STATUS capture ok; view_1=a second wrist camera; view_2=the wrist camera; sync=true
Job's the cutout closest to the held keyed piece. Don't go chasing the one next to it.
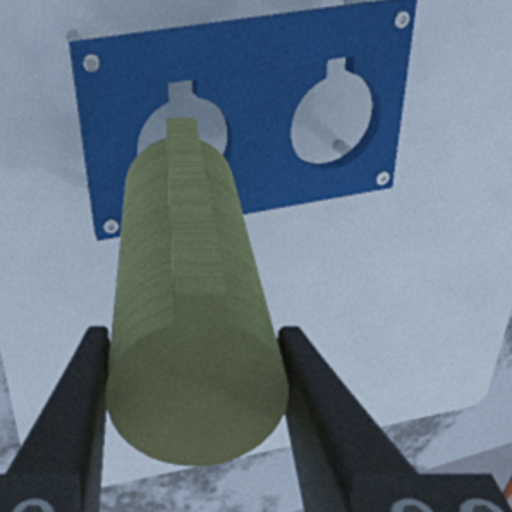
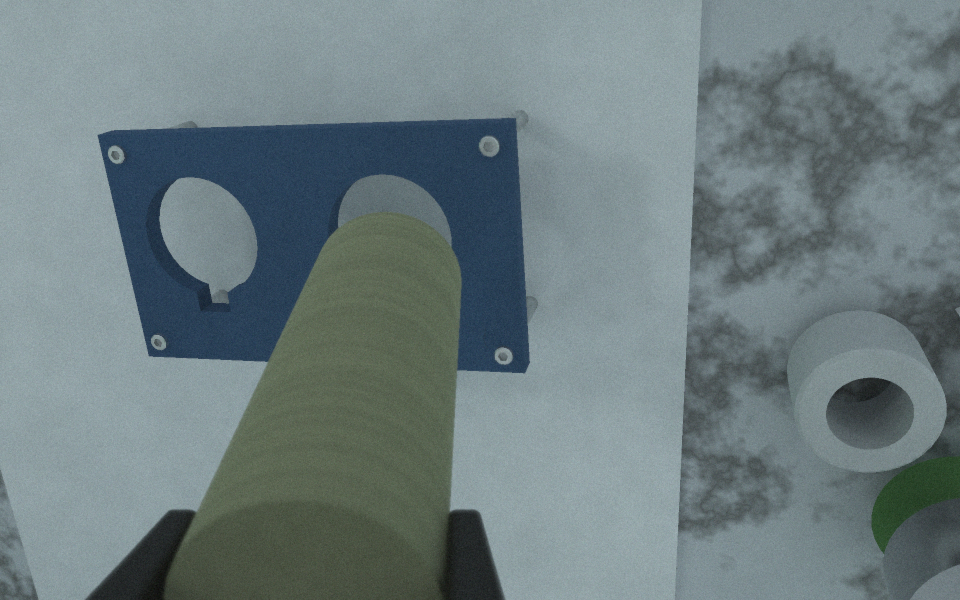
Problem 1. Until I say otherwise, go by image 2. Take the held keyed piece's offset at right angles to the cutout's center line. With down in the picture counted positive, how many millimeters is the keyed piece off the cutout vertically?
-0.9 mm
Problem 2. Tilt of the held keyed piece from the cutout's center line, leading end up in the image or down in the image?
up
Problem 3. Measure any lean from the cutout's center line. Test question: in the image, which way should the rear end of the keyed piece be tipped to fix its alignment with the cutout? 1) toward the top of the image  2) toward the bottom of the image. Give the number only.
1
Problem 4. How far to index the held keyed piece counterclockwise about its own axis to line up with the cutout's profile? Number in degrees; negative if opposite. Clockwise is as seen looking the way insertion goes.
4
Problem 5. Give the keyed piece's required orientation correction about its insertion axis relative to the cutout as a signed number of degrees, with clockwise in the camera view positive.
-4°
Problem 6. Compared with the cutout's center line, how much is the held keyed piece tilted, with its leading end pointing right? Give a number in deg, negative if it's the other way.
-14
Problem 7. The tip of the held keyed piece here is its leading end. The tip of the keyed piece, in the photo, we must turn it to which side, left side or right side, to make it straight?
right
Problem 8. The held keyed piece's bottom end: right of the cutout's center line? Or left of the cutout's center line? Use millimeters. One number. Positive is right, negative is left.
11.5
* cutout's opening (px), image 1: (185, 147)
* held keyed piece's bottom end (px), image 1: (179, 189)
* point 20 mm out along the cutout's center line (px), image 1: (202, 168)
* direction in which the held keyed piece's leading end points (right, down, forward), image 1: [0.00, -0.53, 0.85]
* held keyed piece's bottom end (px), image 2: (388, 281)
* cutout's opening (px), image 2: (389, 238)
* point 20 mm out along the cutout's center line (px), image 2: (361, 263)
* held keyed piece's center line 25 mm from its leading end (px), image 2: (376, 329)
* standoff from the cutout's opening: 32.6 mm
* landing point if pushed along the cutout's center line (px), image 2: (430, 238)
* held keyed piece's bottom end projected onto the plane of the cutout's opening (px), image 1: (153, 153)
